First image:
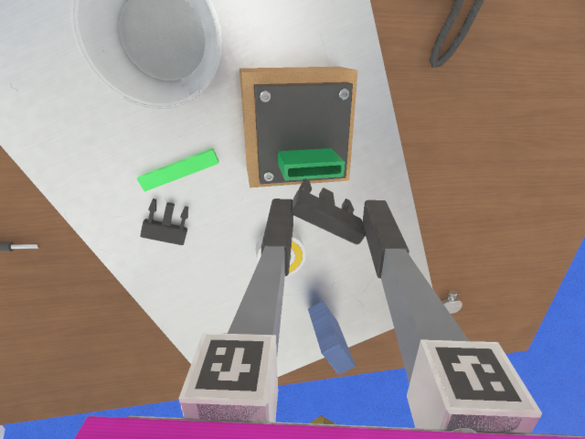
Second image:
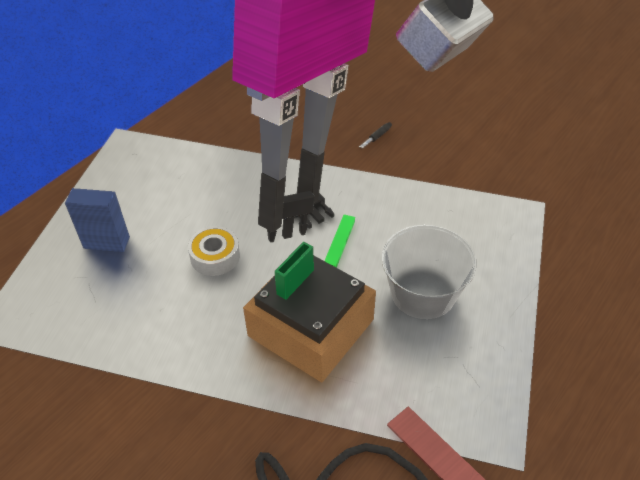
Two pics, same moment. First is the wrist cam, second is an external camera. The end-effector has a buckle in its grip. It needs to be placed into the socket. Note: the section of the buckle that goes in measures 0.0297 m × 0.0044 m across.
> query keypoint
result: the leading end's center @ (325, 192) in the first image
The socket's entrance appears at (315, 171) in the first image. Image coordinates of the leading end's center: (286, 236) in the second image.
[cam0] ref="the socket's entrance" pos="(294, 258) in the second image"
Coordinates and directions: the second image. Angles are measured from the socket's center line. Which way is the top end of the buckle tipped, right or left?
It's tipped right.
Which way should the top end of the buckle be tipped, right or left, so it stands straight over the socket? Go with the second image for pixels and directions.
It should be tipped left.
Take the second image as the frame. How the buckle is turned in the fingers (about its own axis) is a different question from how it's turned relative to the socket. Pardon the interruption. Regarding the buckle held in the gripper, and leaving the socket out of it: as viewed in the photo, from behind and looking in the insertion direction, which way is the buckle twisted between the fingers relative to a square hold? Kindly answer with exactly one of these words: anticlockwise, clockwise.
clockwise
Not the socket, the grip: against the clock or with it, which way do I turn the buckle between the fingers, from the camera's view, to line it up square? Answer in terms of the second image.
against
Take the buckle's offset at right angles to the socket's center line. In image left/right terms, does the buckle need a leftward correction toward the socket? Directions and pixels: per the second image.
No
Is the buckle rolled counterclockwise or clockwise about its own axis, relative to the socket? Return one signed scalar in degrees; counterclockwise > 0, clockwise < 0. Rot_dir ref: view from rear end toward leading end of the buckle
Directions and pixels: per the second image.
-27.1
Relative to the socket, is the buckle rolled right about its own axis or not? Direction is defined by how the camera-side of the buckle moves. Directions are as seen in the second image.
No
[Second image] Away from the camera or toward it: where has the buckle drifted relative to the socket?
Away from it
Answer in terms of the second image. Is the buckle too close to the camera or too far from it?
Too far
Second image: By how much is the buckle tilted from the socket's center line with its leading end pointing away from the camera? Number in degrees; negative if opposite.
-10.1
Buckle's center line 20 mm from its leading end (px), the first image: (327, 210)
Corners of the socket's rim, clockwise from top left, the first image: (288, 168), (341, 164), (341, 173), (288, 177)
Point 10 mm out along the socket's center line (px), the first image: (319, 177)
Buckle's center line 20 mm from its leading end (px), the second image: (289, 213)
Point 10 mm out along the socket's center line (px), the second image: (293, 249)
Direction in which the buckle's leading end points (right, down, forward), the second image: [-0.11, 0.77, 0.62]
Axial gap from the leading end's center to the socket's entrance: 20.7 mm
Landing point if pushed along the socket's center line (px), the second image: (288, 256)
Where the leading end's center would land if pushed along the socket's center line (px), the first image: (316, 178)
